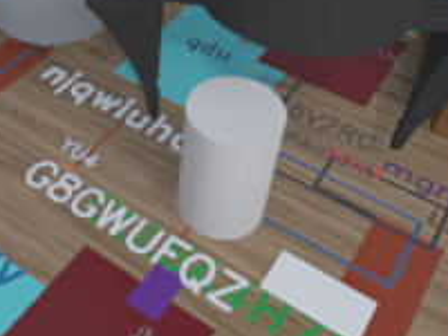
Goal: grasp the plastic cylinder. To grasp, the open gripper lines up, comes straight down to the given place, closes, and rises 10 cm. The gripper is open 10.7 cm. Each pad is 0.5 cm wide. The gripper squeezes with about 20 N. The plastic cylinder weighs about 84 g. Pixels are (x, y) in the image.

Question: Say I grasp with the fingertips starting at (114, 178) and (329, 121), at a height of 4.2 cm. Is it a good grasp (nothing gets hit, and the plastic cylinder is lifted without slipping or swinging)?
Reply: Yes.
